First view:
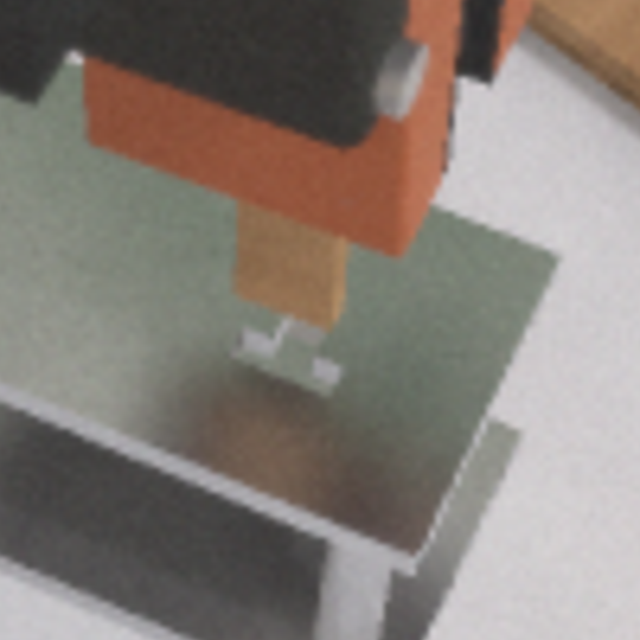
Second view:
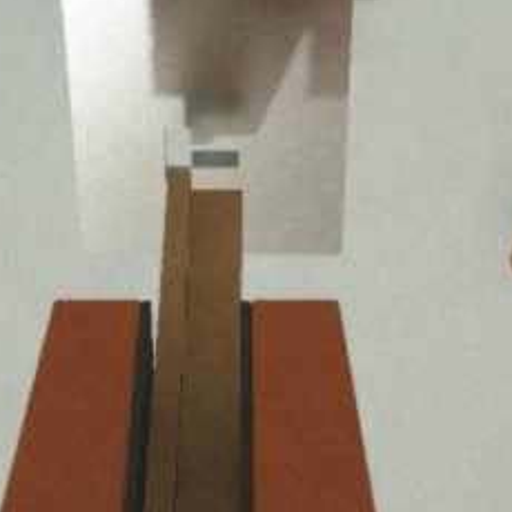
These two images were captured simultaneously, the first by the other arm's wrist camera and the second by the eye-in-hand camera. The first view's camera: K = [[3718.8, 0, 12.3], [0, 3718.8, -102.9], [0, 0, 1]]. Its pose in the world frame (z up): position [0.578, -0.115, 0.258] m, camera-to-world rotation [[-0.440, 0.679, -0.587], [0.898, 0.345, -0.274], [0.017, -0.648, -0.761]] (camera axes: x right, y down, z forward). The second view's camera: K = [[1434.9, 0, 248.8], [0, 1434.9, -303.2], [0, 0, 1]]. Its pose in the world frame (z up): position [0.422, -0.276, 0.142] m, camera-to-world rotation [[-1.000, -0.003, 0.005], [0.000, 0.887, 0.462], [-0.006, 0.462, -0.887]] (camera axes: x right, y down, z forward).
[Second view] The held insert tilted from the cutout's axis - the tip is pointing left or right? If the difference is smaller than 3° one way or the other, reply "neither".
neither
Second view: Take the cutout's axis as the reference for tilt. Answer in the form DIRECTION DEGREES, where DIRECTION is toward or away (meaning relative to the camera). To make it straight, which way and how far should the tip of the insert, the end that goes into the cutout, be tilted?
toward 2
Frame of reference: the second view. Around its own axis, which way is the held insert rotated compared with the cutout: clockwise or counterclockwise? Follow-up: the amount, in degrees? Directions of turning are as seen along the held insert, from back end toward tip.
0°
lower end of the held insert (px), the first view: (302, 277)
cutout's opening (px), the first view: (300, 335)
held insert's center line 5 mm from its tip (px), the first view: (305, 236)
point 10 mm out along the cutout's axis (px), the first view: (310, 258)
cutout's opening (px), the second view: (201, 156)
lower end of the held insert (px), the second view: (205, 197)
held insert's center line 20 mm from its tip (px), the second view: (199, 359)
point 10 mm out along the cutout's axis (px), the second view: (198, 229)
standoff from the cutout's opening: 6 mm
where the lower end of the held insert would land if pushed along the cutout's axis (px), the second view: (207, 152)
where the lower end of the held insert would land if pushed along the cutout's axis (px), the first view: (295, 325)
